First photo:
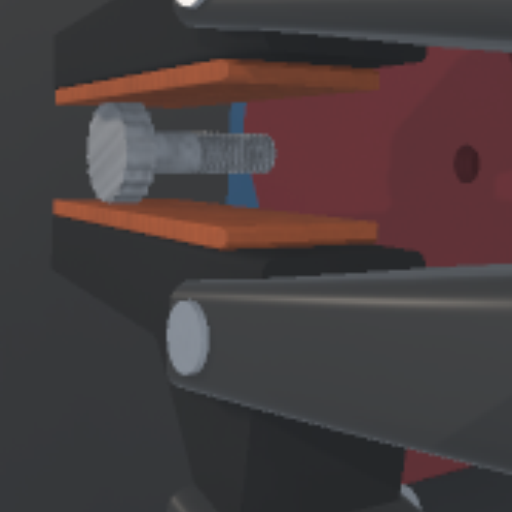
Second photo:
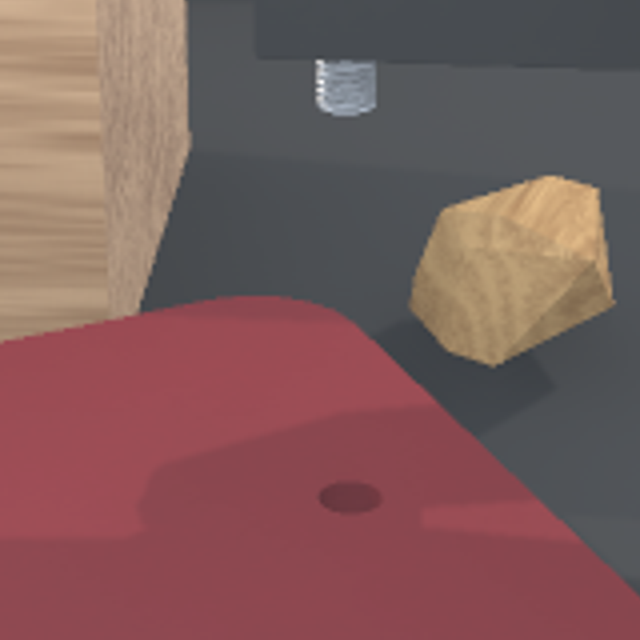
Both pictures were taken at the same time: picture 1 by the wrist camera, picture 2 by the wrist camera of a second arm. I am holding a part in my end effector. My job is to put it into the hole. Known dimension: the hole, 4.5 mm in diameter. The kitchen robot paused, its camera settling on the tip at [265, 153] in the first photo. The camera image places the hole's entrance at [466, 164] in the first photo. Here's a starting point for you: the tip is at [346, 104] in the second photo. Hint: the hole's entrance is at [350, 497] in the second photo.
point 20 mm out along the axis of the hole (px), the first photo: [340, 163]
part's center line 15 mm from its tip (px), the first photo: [133, 152]
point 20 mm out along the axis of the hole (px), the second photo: [348, 241]
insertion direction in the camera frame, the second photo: [0.07, 0.92, 0.39]
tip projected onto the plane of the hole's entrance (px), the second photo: [349, 491]
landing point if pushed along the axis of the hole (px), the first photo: [466, 156]

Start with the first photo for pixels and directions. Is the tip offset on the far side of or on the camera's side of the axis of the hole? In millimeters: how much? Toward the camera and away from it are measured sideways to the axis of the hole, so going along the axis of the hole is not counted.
0 mm

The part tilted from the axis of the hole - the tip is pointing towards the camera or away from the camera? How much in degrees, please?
0°

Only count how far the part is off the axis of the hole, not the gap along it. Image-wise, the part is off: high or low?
High
